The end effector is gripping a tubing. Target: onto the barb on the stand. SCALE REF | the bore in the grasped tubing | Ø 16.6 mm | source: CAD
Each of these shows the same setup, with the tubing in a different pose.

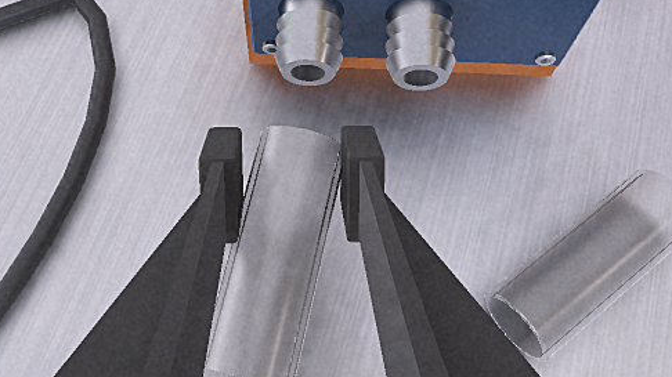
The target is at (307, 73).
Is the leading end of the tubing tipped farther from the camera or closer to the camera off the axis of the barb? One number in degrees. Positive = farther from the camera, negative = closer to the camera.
-5
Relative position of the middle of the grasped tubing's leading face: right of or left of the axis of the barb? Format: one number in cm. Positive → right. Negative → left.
-0.01
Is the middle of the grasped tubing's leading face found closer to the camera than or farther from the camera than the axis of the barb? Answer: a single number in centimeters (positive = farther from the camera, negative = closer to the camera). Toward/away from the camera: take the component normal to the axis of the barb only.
-0.18
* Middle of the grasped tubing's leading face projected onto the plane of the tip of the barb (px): (307, 69)

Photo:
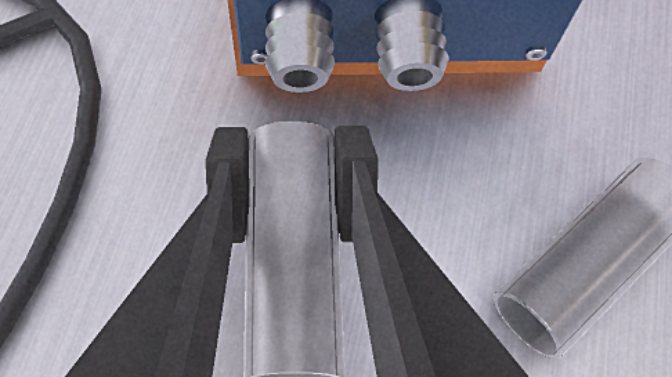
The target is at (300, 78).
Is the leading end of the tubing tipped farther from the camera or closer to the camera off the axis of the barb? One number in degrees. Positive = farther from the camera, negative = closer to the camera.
0
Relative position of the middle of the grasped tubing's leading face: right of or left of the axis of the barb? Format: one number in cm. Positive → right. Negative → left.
-0.23
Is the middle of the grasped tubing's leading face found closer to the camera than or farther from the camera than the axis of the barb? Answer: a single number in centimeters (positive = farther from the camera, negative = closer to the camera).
0.13
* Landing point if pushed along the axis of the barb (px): (290, 81)

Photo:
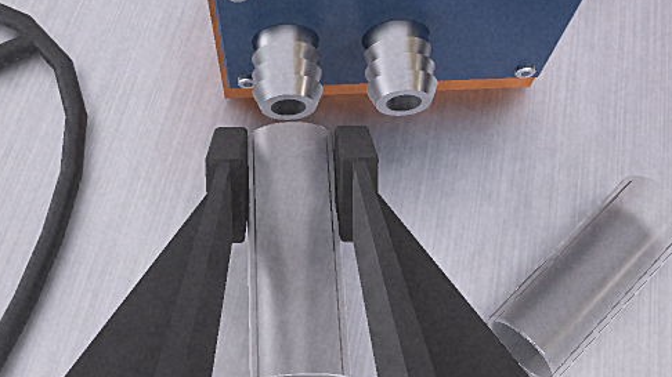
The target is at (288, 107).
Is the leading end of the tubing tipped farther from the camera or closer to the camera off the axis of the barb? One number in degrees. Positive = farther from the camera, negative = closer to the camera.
0
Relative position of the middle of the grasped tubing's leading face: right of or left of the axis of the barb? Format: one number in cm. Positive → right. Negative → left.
0.00
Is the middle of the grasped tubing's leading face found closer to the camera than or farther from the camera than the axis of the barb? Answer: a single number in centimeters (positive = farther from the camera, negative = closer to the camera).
0.00
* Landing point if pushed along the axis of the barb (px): (288, 107)

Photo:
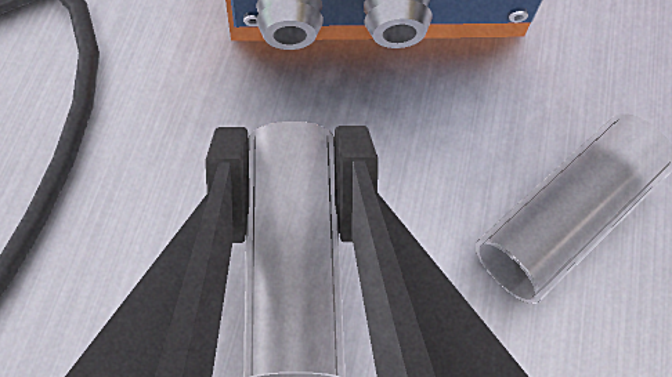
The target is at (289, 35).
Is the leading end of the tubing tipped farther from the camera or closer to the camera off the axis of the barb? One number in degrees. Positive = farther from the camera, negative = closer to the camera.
0
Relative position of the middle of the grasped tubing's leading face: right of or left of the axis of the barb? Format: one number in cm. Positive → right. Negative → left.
0.00
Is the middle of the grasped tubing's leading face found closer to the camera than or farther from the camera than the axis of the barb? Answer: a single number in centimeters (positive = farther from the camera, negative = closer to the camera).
0.00
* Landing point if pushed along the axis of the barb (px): (289, 35)

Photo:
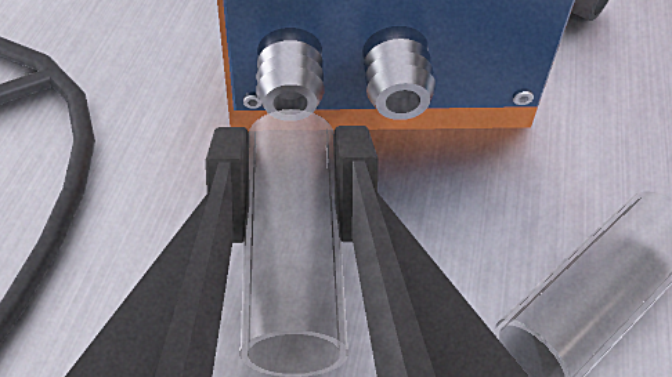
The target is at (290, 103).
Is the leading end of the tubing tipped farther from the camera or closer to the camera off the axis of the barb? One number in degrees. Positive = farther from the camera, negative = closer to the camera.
0
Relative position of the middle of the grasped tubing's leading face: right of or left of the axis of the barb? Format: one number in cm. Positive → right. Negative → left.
0.01
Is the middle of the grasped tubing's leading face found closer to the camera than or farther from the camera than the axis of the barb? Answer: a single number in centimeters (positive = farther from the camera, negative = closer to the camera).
0.00
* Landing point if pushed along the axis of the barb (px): (290, 103)

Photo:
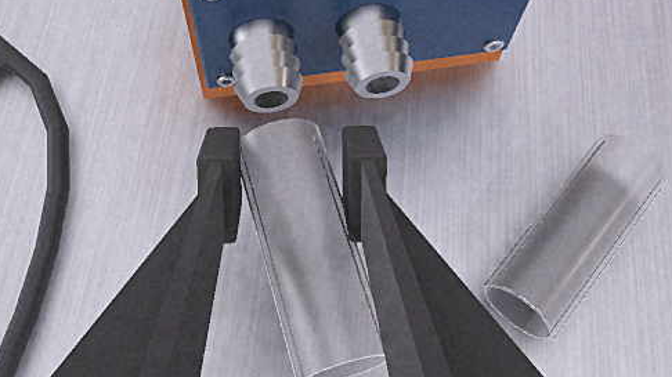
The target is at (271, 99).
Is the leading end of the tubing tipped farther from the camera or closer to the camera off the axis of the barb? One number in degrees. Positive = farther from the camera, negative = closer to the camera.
1
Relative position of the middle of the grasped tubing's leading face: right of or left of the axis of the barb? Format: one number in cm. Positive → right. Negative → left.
-0.01
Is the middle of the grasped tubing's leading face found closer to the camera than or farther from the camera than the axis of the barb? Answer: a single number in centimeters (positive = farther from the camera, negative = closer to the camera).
-0.16
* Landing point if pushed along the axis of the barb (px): (270, 96)

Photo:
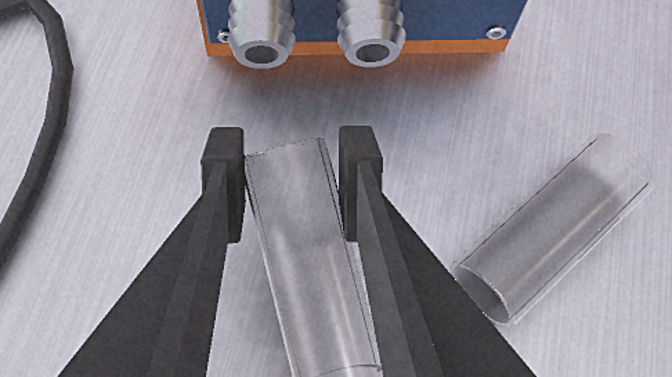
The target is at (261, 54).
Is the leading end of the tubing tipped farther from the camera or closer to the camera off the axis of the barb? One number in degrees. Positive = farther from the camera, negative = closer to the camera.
-22
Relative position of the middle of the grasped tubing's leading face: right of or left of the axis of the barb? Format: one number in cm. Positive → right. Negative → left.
0.47
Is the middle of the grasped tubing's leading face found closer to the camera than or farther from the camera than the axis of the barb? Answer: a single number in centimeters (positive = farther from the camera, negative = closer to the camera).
-0.08
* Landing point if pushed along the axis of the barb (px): (281, 53)

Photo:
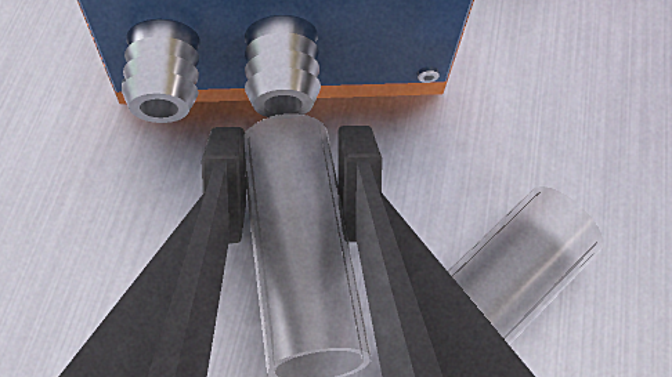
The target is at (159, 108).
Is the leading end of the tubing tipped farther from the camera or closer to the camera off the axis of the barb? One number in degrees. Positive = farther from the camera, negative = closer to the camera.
7
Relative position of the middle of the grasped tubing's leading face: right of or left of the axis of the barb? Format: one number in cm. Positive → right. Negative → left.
2.72
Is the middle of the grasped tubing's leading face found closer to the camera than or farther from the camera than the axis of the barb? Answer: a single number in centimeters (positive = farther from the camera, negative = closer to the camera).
1.01
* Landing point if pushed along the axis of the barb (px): (284, 132)
